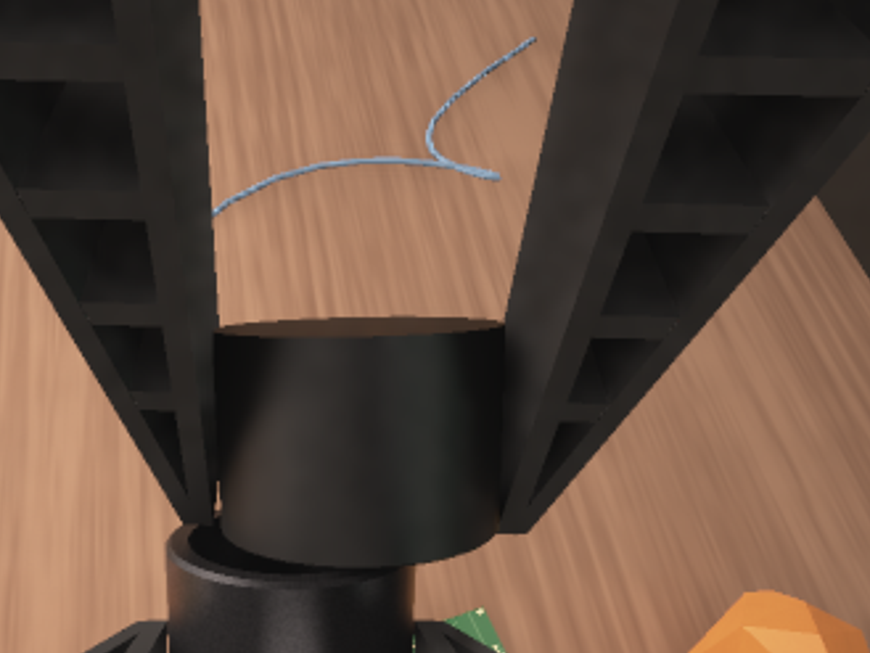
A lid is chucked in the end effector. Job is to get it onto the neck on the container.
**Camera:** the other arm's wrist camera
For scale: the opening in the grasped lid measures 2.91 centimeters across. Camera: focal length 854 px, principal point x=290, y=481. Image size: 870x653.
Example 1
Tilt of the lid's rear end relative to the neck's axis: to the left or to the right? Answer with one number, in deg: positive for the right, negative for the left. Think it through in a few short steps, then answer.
Leading end at x=358, y=523
20 mm back along its center line: x=356, y=350
If it were straight, that would be at x=361, y=350
The difference has a component of 5.1 px to the left
At about 9.05 px/mm, that's 5.1 / 9.05 = 0.6 mm
Its rear end leans asin(0.6 / 20) = 2° that way, so its leading end points to the right
Final answer: -2

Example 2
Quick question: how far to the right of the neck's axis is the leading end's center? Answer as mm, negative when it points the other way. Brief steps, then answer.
Leading end at x=358, y=523, neck at x=290, y=536
Gap along the axis ≈ 0.7 mm
Pushed straight on, it lands at x=358, y=529
Its miss has a component of 67.1 px to the right
Scale that way ≈ 8.67 px/mm
Offset = 67.1 / 8.67 = 7.7 mm
Final answer: 7.7

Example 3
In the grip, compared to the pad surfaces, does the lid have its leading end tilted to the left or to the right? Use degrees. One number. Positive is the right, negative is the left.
3

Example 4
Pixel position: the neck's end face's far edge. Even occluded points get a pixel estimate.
x=295, y=501

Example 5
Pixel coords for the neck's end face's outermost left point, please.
x=172, y=534

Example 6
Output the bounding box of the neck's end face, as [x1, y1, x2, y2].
[170, 502, 411, 581]

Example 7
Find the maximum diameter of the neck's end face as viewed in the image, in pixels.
241 px

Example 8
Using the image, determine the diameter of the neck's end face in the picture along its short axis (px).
80 px

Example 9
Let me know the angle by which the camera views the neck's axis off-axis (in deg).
71°

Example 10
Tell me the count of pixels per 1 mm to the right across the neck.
8.8
